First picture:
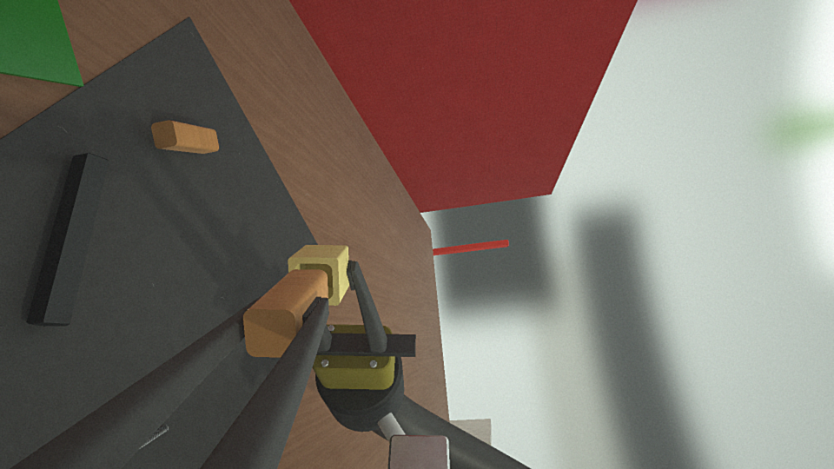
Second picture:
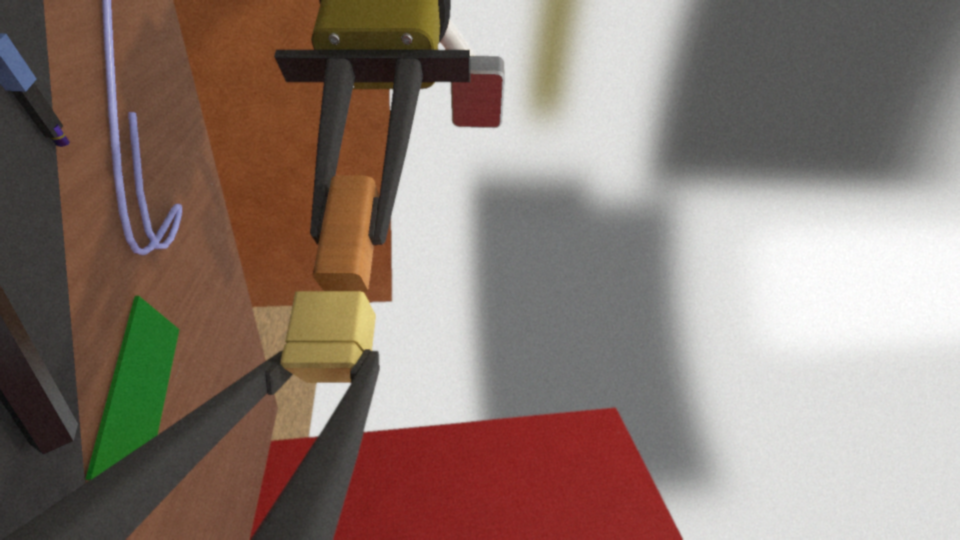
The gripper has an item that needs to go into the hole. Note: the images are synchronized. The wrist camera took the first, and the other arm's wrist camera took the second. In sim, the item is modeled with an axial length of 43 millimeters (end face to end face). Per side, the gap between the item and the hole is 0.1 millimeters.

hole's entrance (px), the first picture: [314, 281]
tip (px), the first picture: [308, 288]
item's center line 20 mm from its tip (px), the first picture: [293, 306]
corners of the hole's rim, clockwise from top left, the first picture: [294, 263], [332, 263], [333, 299], [296, 299]
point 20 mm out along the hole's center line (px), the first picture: [300, 297]
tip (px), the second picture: [341, 283]
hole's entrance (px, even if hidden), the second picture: [338, 304]
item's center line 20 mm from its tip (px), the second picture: [348, 236]
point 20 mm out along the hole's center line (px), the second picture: [345, 255]
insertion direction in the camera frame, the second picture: [0.00, 0.89, -0.46]
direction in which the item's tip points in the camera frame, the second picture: [0.00, 0.89, -0.46]
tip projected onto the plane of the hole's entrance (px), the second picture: [337, 304]
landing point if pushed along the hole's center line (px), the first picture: [313, 281]
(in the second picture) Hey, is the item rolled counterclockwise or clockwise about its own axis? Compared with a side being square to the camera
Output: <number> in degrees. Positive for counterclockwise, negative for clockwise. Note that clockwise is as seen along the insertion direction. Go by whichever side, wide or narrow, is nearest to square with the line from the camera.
-19
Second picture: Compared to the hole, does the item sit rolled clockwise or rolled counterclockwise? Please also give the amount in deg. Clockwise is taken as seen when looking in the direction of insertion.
0°
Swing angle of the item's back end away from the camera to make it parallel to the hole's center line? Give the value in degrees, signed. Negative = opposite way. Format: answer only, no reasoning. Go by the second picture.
0
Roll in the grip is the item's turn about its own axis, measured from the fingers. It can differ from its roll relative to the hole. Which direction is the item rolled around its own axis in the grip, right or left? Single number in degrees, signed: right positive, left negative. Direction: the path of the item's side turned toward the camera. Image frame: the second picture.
0
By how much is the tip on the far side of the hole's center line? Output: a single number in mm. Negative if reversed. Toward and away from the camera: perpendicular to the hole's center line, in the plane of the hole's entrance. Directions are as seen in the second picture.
0.0
